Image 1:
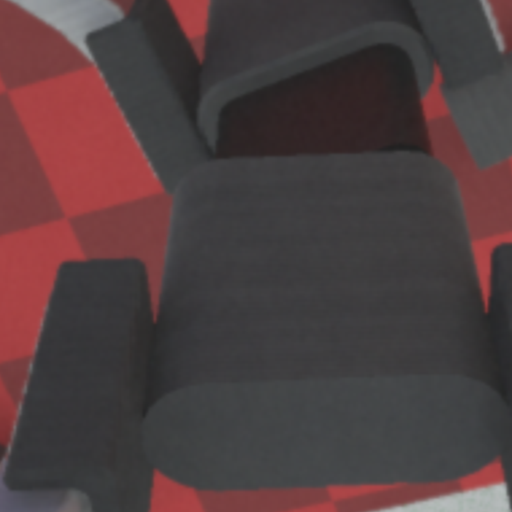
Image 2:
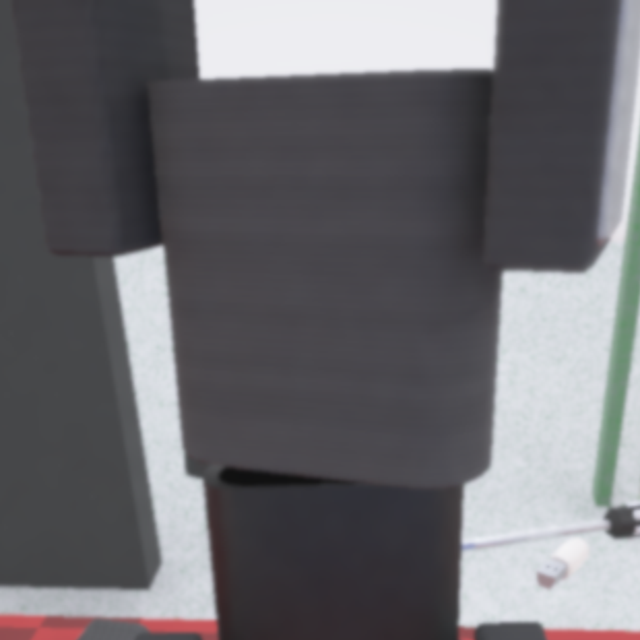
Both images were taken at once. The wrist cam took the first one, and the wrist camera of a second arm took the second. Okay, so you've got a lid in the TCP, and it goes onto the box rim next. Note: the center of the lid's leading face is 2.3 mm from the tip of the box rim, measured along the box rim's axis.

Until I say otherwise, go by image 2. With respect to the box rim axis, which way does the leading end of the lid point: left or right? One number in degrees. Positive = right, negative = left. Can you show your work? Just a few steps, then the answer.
Leading end at (332, 453)
20 mm back along its center line: (327, 208)
If it were straight, that would be at (324, 208)
The difference has a component of 3.2 px right
At about 13.0 px/mm, that's 3.2 / 13.0 = 0.2 mm
Its tail end leans asin(0.2 / 20) = 1° that way, so its leading end points left
=> -1

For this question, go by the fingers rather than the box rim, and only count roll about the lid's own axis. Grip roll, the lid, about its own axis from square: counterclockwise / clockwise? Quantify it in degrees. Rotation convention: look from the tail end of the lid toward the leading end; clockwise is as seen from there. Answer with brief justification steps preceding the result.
Across its leading end, its midline runs from (192, 438) to (489, 471)
Square in the fingers, that would run from (192, 438) to (489, 471)
So it's rolled about 0°
=> 0 deg

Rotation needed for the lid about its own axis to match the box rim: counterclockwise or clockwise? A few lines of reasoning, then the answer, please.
Across its leading end, its midline runs from (192, 438) to (489, 471)
Matched to the box rim, that would run from (174, 457) to (489, 450)
So it's rolled about 21° clockwise
=> counterclockwise

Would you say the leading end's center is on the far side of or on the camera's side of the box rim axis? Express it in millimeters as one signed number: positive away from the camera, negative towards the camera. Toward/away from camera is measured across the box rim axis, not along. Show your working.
Image 2: leading end at (332, 453), box rim at (333, 470)
Image 1: leading end at (316, 203), box rim at (322, 204)
Let g be the gap along the axis, d the offset away from image 2's camera, and s the offset to the right in image 2
s ≈ -0.1 mm
In image 2 it looks 1.4 mm out along the axis: 0.93 g + 0.36 d = 1.4
In image 1 it looks -0.2 mm out along the axis: 0.59 g + 0.76 d + 0.27 s = -0.2
Solving: g = 2.3 mm, d = -2.0 mm
=> -2.0
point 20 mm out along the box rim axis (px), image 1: (332, 345)
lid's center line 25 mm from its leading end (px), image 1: (324, 395)
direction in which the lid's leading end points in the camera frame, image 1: [-0.02, -0.53, 0.85]
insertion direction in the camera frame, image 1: [-0.03, -0.53, 0.85]
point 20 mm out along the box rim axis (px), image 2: (325, 236)
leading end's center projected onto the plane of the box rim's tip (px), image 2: (332, 478)
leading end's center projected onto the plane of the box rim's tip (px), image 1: (315, 189)
